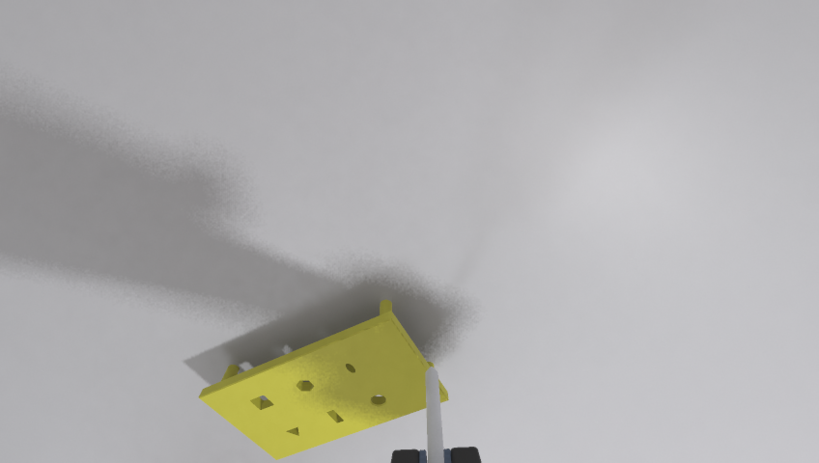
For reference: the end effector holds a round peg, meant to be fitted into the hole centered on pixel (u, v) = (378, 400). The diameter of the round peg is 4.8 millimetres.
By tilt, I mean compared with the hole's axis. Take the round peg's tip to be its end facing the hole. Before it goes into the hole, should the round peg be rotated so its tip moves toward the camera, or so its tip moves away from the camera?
It should be rotated so its tip moves toward the camera.
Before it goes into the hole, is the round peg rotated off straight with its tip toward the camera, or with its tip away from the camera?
It's rotated with its tip away from the camera.
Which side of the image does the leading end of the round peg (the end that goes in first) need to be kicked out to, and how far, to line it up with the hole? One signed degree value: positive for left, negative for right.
3°
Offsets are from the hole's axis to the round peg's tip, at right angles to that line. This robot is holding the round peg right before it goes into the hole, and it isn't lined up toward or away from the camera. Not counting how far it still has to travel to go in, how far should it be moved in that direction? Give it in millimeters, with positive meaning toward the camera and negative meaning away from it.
-23 mm
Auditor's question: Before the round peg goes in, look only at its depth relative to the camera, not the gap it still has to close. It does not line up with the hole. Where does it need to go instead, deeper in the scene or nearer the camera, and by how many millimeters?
Deeper in the scene, 23 mm
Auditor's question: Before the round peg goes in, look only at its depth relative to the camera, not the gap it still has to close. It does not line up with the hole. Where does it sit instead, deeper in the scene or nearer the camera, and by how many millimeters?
Nearer the camera, 23 mm
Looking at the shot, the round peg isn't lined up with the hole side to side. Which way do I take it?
Left
